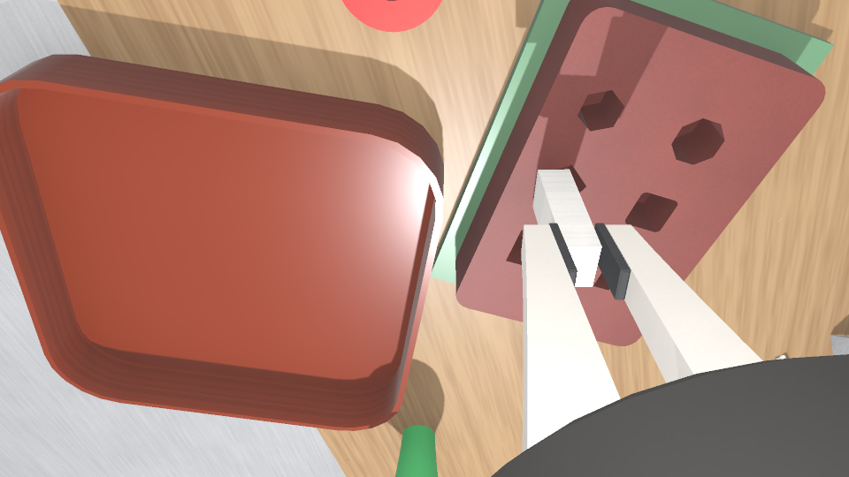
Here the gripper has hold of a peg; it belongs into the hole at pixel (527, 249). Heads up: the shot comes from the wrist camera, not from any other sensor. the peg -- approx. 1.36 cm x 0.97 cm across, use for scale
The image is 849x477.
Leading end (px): (550, 188)
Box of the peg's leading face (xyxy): [532, 169, 569, 206]
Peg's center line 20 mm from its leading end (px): (563, 225)
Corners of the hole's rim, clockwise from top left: (521, 229), (549, 237), (532, 268), (505, 260)
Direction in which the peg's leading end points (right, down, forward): [-0.01, -0.60, 0.80]
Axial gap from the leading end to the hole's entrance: 1.7 mm
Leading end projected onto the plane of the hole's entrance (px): (549, 185)
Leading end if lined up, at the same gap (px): (527, 252)
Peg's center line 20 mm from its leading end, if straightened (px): (560, 225)

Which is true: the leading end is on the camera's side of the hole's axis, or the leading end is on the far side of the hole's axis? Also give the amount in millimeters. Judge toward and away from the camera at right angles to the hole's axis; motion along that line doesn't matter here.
23.1 mm to the camera's side

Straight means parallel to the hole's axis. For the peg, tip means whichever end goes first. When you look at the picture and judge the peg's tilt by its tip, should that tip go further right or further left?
The tip should go further right.

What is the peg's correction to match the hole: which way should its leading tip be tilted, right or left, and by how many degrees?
Right, 2 degrees

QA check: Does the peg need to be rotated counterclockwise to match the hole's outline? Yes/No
No

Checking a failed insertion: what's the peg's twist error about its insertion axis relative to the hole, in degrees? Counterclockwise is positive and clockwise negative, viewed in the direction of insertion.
17°
